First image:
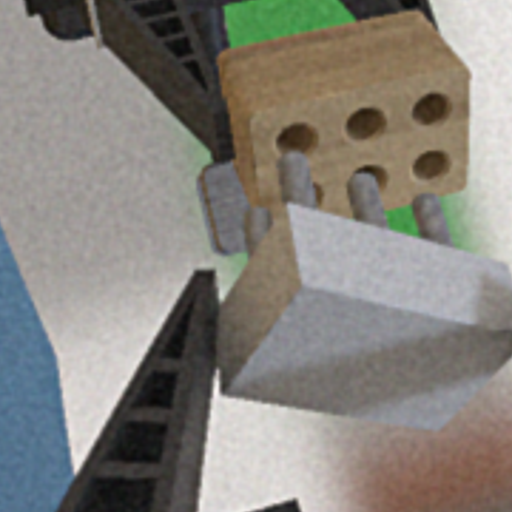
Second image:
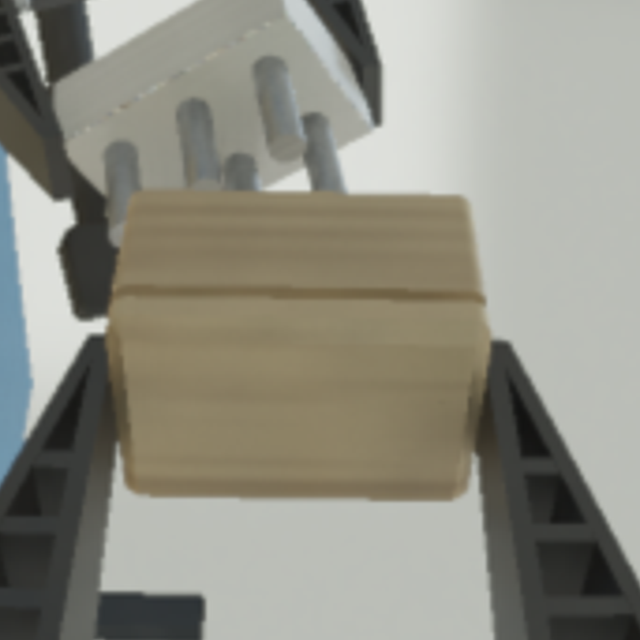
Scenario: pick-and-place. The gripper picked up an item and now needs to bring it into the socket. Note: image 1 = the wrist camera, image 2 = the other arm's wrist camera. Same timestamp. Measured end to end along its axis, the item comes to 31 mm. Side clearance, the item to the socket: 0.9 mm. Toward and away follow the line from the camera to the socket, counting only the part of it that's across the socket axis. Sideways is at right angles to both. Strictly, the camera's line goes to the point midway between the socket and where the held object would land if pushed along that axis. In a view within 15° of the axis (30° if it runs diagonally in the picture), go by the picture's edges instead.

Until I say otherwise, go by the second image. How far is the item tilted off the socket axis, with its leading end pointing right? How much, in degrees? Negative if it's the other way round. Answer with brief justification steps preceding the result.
Leading end at x=230, y=220
30 mm back along its center line: x=207, y=79
If it were straight, that would be at x=241, y=99
The difference has a component of 34.4 px left
At about 6.83 px/mm, that's 34.4 / 6.83 = 5.0 mm
Its rear end leans asin(5.0 / 30) = 10° that way, so its leading end points right
So: 10
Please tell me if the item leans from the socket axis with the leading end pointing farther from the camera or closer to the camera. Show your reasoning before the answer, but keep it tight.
Leading end at x=230, y=220
30 mm back along its center line: x=207, y=79
If it were straight, that would be at x=241, y=99
The difference has a component of 19.7 px closer to the camera
At about 5.83 px/mm, that's 19.7 / 5.83 = 3.4 mm
Its rear end leans asin(3.4 / 30) = 7° that way, so its leading end points farther from the camera
So: farther
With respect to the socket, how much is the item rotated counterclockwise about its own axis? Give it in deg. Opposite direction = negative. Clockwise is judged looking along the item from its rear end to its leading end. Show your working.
Across its leading end, its midline runs from x=143, y=266 to x=322, y=171
Matched to the socket, that would run from x=125, y=230 to x=334, y=210
So it's rolled about 31° clockwise
So: -31
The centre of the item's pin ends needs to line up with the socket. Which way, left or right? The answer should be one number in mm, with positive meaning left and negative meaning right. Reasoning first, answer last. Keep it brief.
Leading end at x=230, y=220, socket at x=299, y=282
Gap along the axis ≈ 14.4 mm
Pushed straight in, it lands at x=224, y=291
Its miss has a component of 74.4 px left
Scale that way ≈ 8.34 px/mm
Offset = 74.4 / 8.34 = 8.9 mm
So: -8.9
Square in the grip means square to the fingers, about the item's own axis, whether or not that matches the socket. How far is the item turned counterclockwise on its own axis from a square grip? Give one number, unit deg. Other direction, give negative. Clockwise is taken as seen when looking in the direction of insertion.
-30
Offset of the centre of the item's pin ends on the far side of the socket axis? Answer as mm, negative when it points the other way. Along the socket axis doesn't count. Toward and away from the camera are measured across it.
2.0
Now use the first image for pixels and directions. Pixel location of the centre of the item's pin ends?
x=342, y=209
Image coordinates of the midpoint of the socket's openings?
x=365, y=155
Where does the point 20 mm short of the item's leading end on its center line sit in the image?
x=364, y=307
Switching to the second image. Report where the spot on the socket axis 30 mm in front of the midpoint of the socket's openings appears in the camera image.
x=301, y=144
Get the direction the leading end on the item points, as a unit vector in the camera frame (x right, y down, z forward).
[0.16, 0.74, -0.65]
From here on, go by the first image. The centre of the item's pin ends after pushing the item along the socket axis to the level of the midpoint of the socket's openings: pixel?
x=315, y=159
